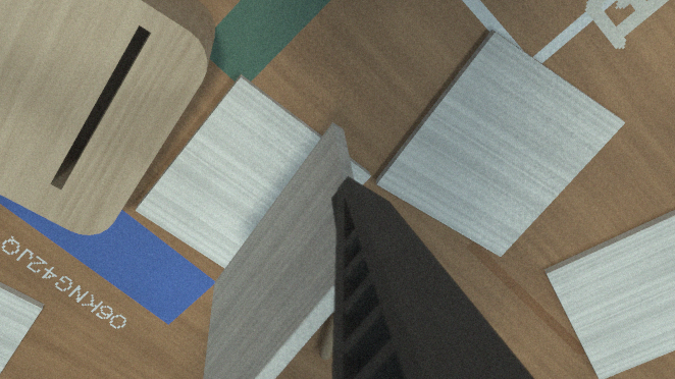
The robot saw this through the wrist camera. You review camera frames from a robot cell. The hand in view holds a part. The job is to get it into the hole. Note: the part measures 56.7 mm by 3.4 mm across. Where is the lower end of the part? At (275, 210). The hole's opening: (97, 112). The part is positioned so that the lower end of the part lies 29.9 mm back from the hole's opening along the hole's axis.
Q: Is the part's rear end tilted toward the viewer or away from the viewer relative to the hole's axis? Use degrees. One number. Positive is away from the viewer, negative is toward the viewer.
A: 0.0
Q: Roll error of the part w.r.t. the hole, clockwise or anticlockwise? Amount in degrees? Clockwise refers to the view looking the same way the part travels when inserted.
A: 0.5 deg anticlockwise
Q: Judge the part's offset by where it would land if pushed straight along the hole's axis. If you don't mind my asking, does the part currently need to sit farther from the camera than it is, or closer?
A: closer
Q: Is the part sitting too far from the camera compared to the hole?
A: Yes
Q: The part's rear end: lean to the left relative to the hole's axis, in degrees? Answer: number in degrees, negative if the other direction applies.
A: 0.0
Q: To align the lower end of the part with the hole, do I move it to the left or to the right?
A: left
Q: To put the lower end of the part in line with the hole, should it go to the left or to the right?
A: left
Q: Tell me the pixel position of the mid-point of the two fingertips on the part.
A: (272, 308)
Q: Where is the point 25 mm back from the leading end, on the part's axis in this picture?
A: (275, 261)
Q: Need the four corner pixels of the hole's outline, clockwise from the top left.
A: (139, 25), (151, 32), (61, 190), (50, 184)
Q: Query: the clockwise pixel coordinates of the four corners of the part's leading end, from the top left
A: (332, 122), (343, 129), (224, 287), (214, 282)
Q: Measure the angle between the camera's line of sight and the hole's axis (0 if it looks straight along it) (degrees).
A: 24.7
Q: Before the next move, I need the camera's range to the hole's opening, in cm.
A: 22.1 cm
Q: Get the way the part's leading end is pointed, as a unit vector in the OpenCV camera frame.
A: [0.00, -0.53, 0.85]
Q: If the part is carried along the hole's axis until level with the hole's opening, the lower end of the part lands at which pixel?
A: (274, 162)
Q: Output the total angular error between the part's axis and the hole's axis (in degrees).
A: 0.0
